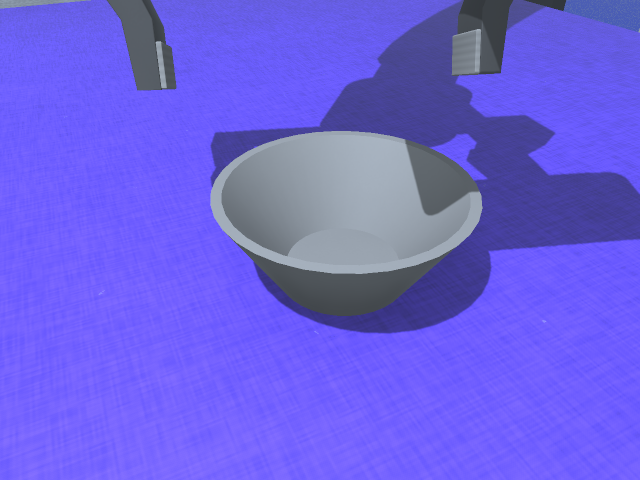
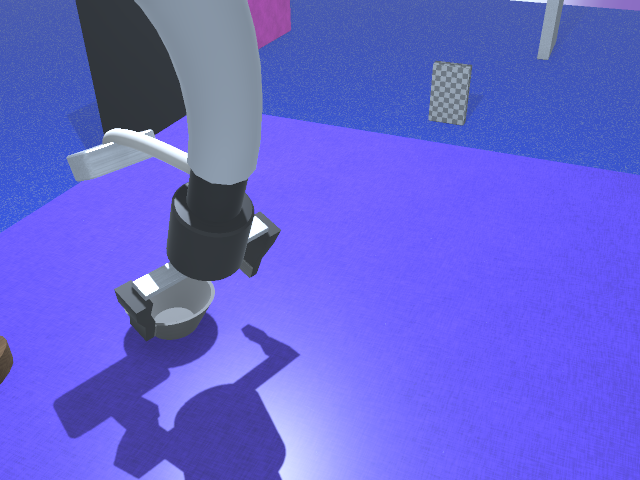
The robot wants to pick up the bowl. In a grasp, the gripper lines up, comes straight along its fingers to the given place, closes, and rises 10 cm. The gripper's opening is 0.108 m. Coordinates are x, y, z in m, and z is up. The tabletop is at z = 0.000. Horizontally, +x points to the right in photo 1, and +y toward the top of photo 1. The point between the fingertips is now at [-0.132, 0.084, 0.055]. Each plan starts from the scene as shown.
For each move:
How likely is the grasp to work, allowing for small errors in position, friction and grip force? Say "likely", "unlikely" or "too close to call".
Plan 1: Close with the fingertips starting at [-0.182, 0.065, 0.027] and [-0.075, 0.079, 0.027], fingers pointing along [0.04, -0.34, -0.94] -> too close to call
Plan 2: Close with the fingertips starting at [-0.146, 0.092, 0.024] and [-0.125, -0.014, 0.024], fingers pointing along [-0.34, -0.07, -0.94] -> likely
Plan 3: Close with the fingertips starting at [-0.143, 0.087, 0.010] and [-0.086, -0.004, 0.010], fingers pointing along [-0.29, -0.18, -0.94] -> likely
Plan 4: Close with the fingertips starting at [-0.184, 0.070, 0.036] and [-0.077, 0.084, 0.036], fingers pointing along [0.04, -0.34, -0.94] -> unlikely
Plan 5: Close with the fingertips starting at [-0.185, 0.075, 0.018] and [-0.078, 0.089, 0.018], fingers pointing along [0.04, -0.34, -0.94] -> unlikely
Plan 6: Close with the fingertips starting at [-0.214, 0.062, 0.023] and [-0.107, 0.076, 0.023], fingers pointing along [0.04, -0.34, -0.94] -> unlikely
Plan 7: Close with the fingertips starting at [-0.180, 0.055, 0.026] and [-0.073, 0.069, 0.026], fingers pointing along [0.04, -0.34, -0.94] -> likely
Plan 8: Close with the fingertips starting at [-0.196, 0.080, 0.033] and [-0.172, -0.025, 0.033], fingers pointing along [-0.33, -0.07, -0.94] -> unlikely
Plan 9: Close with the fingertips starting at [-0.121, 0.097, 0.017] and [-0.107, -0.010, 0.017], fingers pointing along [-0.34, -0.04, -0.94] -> likely
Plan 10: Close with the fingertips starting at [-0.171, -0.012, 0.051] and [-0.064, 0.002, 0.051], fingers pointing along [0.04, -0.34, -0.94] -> unlikely
